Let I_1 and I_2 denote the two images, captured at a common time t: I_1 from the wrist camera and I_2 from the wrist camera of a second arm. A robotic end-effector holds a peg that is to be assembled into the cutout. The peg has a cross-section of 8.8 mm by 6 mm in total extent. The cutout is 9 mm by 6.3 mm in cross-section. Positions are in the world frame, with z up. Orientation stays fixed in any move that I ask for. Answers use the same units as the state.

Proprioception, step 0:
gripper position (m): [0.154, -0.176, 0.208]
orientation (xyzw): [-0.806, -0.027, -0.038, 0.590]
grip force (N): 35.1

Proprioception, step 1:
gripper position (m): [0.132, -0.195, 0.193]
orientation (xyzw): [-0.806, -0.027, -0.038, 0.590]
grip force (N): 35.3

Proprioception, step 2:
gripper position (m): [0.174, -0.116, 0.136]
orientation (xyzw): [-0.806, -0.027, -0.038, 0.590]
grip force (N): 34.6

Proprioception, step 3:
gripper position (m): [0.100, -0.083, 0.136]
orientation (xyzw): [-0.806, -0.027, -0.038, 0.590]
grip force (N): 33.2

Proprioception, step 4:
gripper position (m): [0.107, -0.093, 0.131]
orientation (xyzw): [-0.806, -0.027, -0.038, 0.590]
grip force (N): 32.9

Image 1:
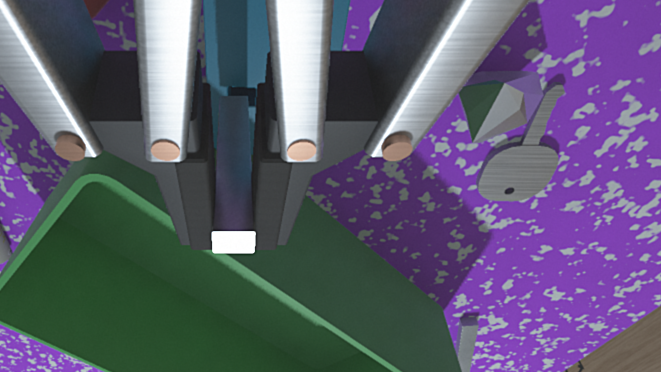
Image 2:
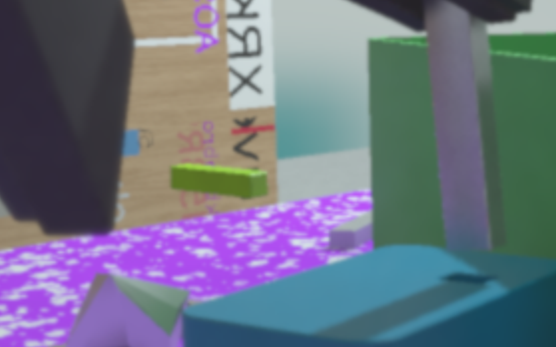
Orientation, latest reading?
[-0.806, -0.027, -0.038, 0.590]

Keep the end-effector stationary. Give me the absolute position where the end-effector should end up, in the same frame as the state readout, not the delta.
[0.107, -0.093, 0.131]
